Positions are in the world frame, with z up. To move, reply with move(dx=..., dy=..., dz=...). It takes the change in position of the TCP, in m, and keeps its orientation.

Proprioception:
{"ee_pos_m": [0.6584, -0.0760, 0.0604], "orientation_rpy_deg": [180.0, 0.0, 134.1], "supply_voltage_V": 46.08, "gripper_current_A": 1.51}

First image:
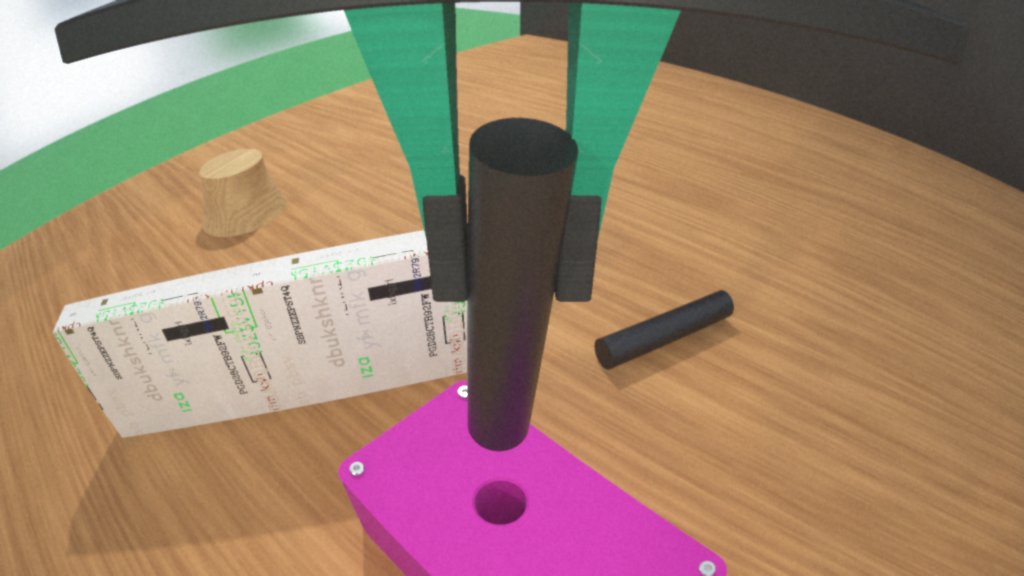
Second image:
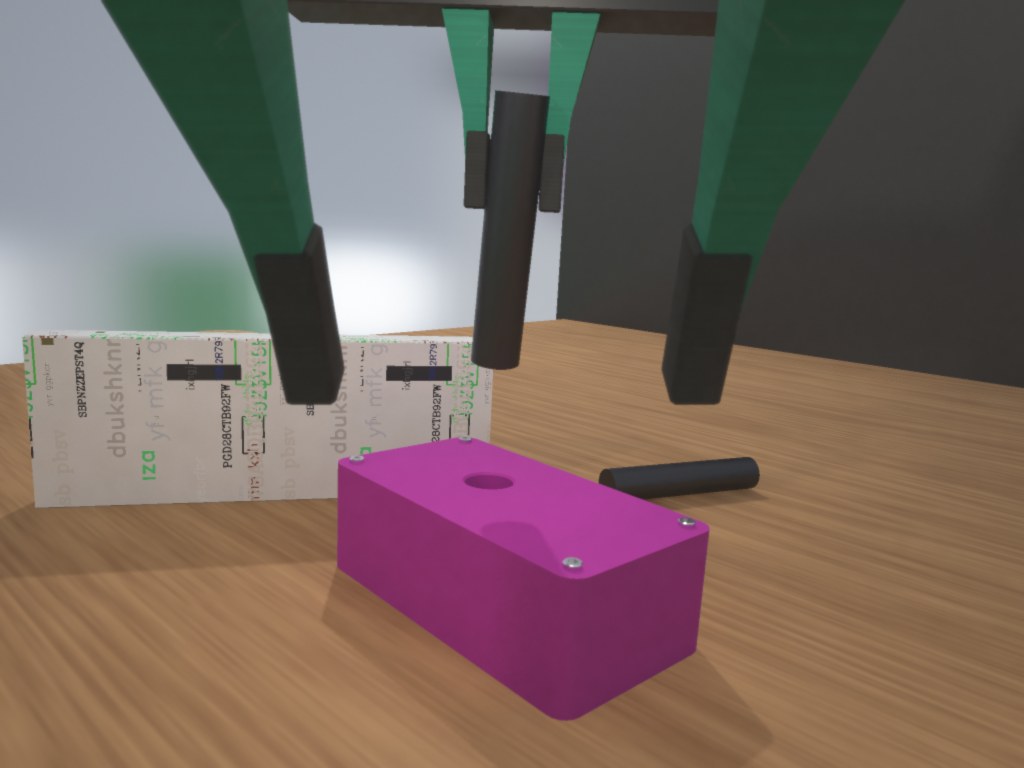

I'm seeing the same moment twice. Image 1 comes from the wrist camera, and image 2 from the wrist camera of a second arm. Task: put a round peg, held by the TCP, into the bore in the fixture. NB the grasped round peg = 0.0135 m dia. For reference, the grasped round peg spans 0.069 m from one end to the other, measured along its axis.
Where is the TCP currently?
[0.6584, -0.0760, 0.0604]

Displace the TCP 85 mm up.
move(dx=0.0000, dy=0.0000, dz=0.0850)

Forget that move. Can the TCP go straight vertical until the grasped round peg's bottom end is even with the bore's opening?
move(dx=0.0000, dy=0.0000, dz=-0.0345)
